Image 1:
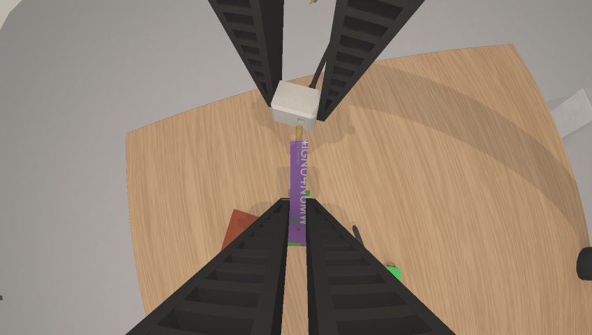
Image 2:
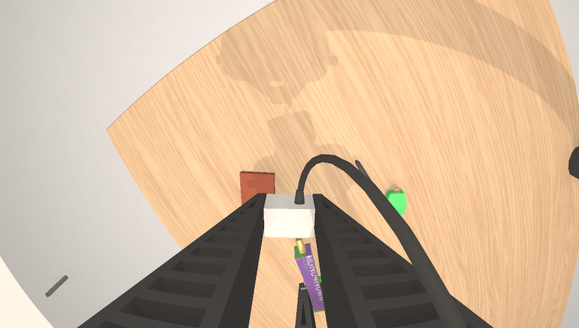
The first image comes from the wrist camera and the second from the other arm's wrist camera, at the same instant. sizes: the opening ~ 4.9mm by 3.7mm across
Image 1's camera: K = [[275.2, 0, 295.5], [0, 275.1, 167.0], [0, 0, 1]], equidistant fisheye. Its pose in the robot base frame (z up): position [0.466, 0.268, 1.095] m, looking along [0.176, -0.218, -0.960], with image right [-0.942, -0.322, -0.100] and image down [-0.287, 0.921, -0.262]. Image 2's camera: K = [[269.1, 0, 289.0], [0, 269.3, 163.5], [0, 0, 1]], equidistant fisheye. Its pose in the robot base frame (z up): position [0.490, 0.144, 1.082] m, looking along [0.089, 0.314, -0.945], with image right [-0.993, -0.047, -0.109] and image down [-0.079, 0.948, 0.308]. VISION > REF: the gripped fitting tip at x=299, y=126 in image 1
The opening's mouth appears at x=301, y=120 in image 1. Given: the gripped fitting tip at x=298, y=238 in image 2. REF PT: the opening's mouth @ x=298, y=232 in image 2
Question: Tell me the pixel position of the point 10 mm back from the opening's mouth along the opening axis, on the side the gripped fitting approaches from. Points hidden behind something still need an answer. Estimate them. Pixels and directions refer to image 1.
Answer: x=295, y=138
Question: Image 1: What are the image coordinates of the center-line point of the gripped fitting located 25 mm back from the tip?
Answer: x=298, y=176
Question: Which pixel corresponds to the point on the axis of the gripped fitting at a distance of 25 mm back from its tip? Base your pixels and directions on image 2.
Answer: x=309, y=271
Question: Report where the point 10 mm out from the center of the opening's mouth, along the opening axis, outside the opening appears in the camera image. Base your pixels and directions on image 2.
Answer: x=298, y=248
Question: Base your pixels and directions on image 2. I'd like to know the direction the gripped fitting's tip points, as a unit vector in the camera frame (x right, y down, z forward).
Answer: [-0.26, -0.89, -0.37]
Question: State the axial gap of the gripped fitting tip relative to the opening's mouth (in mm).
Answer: 3.3
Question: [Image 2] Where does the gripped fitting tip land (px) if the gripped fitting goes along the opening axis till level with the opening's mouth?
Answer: x=298, y=232
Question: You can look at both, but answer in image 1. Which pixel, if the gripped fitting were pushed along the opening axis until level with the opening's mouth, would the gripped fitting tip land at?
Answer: x=301, y=120
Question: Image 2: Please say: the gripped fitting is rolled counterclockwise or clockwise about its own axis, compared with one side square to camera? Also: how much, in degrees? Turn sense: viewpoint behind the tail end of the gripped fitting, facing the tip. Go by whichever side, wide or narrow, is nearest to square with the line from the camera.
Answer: Unclear from this view: somewhere between 30° clockwise and 21° counterclockwise. I'd look again from closer, or from another side.
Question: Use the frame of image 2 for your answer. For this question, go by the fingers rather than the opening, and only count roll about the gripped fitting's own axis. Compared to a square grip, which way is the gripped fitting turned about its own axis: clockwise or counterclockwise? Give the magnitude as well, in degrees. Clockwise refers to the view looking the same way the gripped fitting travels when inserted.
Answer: Can't tell exactly from this view: somewhere between 6° clockwise and 45° counterclockwise. A closer look or another angle would help.
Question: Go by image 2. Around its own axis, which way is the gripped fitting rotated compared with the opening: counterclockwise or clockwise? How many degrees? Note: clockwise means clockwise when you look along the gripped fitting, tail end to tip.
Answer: Can't tell exactly from this view: probably between 29° clockwise and 23° counterclockwise. I'd look again from closer, or from another side.
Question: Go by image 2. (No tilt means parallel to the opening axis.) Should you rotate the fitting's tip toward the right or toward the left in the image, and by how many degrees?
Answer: Toward the right, 15°
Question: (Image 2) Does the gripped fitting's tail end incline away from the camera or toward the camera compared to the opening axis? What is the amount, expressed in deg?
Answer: 8° away
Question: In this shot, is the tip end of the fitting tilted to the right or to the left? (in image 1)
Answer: It's tilted to the left.
